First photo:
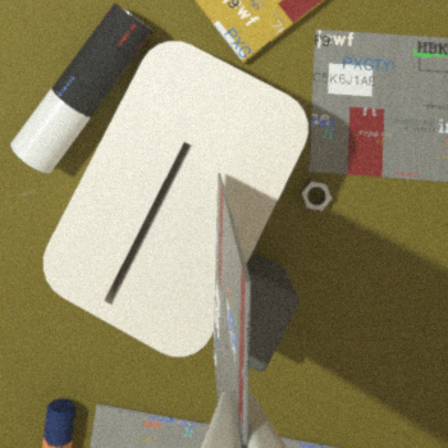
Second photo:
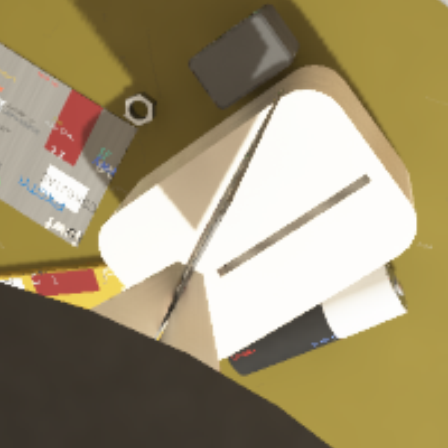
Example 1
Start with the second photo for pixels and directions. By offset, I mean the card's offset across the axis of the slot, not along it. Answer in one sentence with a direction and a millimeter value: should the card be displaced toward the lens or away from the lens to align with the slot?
It should be displaced 13.4 mm away from the lens.
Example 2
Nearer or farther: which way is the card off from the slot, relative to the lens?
Nearer
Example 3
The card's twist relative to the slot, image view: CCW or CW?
CCW
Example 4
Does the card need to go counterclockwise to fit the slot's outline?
No
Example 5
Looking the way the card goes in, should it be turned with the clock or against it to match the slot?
With it
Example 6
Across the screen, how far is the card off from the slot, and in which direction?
20.0 mm to the left
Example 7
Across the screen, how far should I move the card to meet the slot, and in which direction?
20.0 mm to the right
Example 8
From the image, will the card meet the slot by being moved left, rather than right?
No
